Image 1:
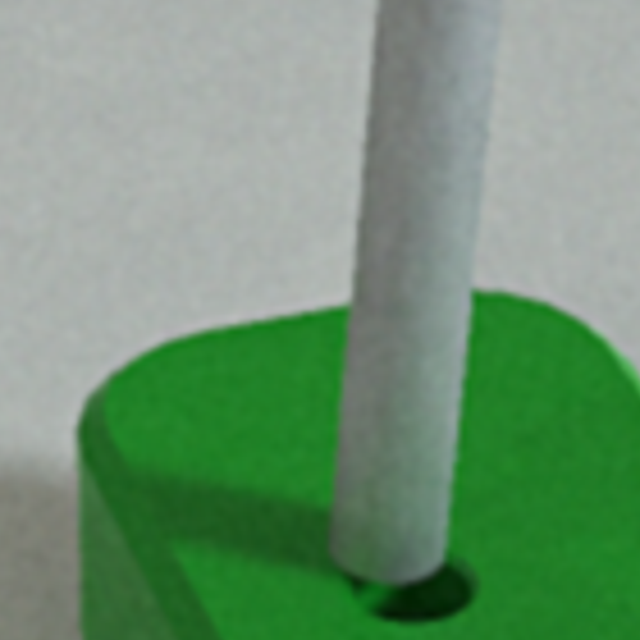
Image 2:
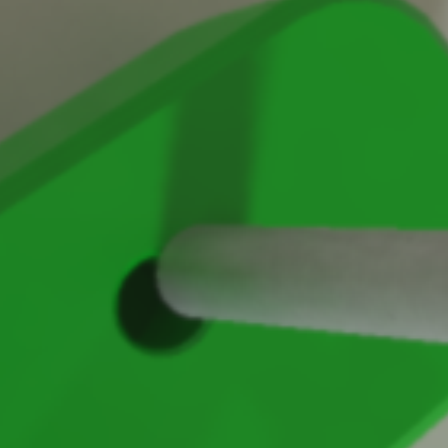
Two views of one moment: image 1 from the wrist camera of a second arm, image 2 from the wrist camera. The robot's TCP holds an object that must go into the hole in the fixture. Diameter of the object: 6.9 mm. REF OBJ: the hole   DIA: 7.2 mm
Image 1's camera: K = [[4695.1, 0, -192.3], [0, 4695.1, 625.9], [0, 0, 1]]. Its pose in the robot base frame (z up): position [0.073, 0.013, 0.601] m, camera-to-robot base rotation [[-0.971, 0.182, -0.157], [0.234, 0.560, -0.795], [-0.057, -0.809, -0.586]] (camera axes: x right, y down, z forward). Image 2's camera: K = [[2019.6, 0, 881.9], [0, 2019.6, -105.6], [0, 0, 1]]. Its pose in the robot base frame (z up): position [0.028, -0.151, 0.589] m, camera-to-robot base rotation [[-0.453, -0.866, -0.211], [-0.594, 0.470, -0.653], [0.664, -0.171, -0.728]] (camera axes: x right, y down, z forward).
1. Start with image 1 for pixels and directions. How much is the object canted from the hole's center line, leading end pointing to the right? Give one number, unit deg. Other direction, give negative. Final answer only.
-4
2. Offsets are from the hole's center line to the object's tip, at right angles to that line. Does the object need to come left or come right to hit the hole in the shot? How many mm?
Right, 1.5 mm
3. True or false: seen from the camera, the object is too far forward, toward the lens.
False
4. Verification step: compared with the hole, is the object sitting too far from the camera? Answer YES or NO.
YES
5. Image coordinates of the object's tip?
[386, 549]
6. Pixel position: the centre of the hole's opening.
[411, 583]
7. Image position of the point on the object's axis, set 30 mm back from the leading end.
[428, 117]
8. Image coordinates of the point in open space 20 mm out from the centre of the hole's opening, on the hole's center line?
[417, 300]
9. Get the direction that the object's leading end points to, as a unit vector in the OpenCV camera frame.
[-0.01, 0.81, 0.59]
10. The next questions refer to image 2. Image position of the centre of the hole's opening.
[166, 301]
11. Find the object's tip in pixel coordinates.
[201, 270]
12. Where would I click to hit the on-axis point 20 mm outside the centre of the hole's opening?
[284, 294]
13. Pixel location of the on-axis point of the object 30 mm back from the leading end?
[399, 283]
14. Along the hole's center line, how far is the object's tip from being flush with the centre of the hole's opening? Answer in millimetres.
0.4 mm
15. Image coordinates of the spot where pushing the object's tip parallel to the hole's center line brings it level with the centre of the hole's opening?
[199, 271]
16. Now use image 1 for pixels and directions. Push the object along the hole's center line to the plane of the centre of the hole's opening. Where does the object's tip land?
[386, 554]
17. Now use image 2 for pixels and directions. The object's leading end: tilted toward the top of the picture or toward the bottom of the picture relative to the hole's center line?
Up
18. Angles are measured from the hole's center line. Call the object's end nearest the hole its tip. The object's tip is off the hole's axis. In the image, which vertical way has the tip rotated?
Up
